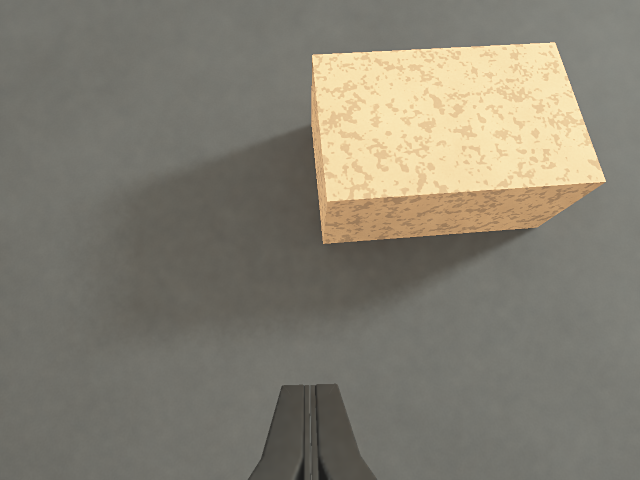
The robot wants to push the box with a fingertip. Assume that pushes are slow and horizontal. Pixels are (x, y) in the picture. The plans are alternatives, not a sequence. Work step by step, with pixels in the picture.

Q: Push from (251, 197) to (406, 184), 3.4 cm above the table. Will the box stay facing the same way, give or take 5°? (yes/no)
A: Center of mass: (433, 148)
Looking along the push, its line passes 2.2 cm right of the center of mass.
Pushing on the right turns it counterclockwise.
Answer: no

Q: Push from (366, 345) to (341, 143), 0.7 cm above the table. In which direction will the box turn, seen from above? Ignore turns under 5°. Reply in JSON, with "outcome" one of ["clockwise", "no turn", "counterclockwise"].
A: Center of mass: (433, 148)
Looking along the push, its line passes 3.5 cm left of the center of mass.
Pushing on the left turns it clockwise.
Answer: {"outcome": "clockwise"}

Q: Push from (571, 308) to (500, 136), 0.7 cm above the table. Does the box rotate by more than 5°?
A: Center of mass: (433, 148)
Looking along the push, its line passes 3.9 cm right of the center of mass.
Pushing on the right turns it counterclockwise.
Answer: Yes

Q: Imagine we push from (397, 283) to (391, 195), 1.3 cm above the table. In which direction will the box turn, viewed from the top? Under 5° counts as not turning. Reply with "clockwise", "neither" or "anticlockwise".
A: Center of mass: (433, 148)
Looking along the push, its line passes 1.7 cm left of the center of mass.
Pushing on the left turns it clockwise.
Answer: clockwise

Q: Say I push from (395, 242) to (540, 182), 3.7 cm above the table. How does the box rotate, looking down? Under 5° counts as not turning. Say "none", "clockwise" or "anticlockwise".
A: Center of mass: (433, 148)
Looking along the push, its line passes 3.4 cm right of the center of mass.
Pushing on the right turns it counterclockwise.
Answer: anticlockwise
